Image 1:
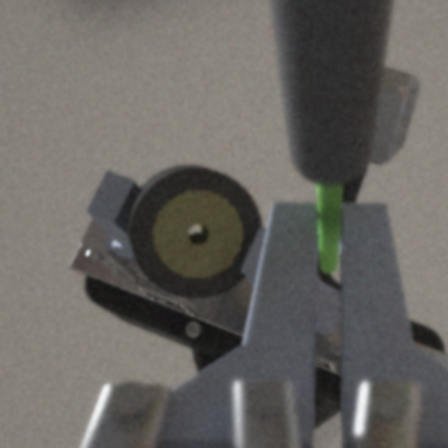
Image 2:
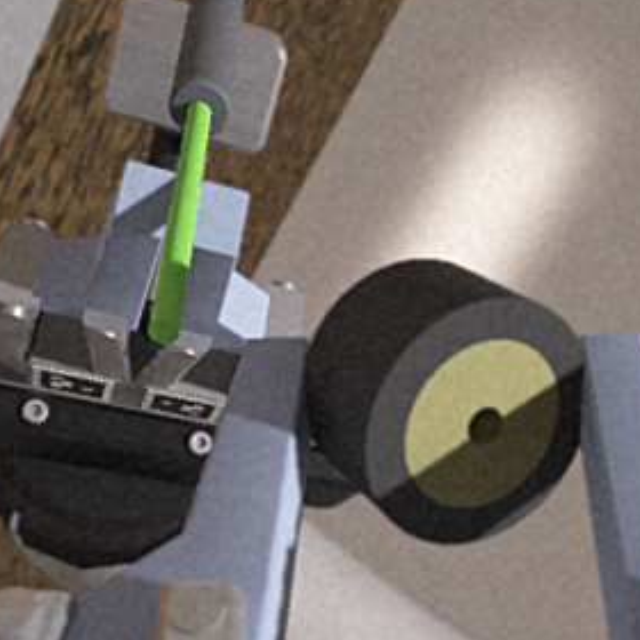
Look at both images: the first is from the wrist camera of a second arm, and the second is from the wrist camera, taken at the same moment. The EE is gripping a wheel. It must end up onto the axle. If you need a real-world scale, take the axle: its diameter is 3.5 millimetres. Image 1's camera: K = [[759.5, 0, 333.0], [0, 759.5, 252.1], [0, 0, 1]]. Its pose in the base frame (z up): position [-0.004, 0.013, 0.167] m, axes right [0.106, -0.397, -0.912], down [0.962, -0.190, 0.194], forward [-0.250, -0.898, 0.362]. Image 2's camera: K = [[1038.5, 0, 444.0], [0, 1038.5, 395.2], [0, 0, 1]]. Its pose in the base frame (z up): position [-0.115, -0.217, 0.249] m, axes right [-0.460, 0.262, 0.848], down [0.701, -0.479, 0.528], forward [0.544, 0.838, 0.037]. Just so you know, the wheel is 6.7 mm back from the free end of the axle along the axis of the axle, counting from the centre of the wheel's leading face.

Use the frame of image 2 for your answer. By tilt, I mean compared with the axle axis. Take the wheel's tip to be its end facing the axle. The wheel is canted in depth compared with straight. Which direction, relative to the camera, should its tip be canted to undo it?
Toward the camera
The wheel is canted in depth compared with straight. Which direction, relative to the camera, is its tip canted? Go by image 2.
Away from the camera
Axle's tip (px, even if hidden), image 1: (329, 265)
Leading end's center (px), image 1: (198, 234)
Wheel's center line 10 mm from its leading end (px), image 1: (192, 228)
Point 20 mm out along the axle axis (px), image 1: (328, 287)
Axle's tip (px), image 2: (163, 336)
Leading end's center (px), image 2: (407, 371)
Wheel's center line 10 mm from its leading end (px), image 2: (451, 402)
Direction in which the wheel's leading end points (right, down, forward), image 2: [-0.50, -0.35, 0.79]
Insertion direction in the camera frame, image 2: [-0.10, -0.65, 0.75]
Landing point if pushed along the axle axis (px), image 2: (402, 336)
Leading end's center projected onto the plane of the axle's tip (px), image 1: (193, 225)
